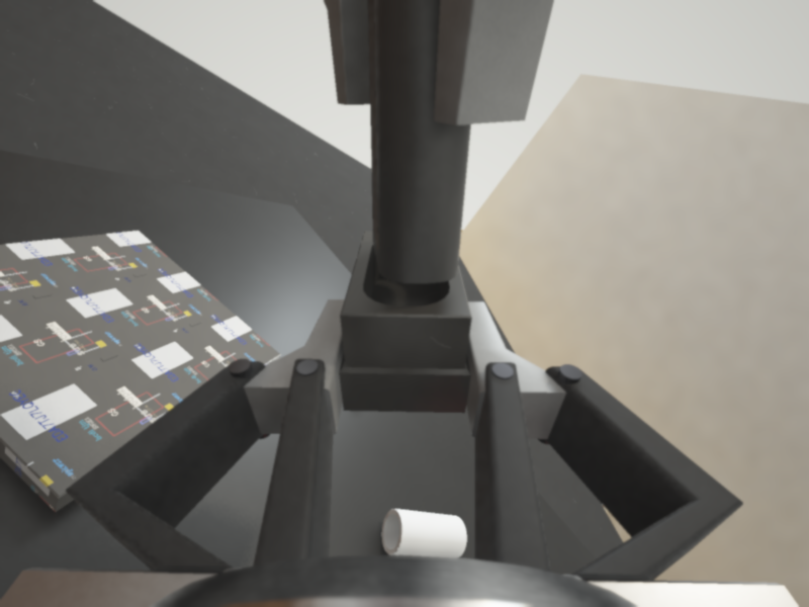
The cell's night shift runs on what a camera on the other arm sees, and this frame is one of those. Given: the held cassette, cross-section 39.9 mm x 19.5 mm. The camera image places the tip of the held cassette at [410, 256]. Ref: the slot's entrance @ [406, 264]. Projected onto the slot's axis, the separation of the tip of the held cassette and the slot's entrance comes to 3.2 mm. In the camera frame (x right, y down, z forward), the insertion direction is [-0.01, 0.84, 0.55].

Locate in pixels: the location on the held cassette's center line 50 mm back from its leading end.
[416, 35]
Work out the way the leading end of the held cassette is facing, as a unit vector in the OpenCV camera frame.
[-0.02, 0.90, 0.44]
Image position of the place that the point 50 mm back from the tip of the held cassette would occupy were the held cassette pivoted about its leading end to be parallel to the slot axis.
[415, 29]
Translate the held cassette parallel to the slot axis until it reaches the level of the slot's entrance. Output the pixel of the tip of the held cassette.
[410, 266]
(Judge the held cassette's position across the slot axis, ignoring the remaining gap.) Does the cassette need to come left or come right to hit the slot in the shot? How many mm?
Left, 1 mm
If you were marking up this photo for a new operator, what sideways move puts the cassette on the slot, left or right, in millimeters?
Left, 1 mm
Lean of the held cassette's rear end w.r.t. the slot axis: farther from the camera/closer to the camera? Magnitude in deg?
farther, 7 degrees
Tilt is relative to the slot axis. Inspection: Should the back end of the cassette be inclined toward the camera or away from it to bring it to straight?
The back end should be inclined 7° toward the camera.
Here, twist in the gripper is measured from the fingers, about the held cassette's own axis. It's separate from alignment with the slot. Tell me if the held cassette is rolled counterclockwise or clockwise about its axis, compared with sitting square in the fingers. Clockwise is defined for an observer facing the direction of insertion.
clockwise
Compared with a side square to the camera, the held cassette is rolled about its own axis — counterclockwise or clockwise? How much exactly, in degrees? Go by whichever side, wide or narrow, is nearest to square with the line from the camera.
counterclockwise, 10 degrees
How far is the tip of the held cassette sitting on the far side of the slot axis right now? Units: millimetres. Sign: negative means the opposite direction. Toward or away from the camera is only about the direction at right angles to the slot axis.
-1
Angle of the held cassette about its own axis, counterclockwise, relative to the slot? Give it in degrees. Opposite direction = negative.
9
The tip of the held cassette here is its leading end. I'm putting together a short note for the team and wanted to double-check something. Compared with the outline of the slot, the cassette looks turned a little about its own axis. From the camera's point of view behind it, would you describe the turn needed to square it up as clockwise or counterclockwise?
Clockwise
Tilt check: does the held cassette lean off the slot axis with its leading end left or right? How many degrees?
0 degrees
